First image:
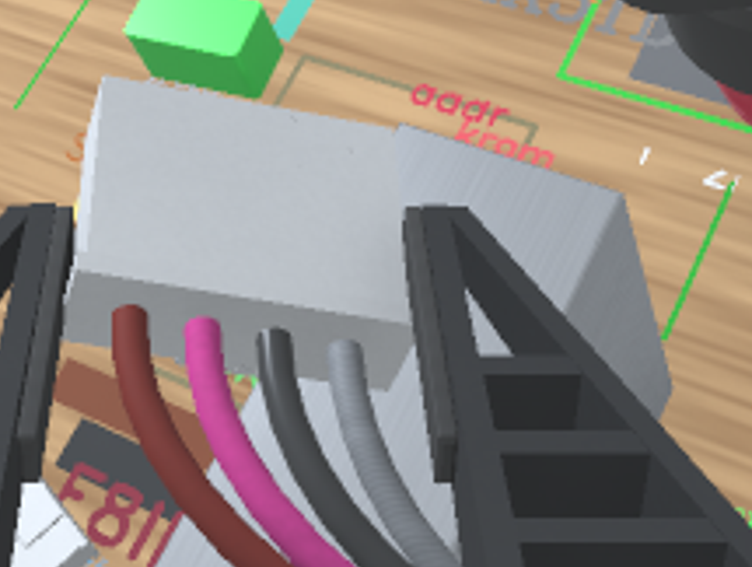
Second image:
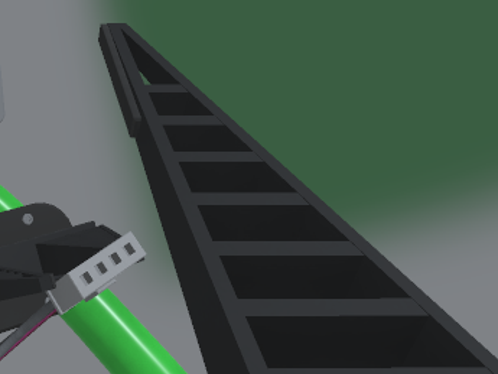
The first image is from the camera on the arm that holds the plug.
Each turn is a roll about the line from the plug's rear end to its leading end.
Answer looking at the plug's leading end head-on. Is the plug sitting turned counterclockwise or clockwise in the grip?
counterclockwise
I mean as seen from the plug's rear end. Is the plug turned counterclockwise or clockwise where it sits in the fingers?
clockwise
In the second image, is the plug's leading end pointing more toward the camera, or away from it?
toward
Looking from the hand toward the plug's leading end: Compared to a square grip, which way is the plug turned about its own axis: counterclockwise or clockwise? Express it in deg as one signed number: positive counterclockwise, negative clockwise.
-14
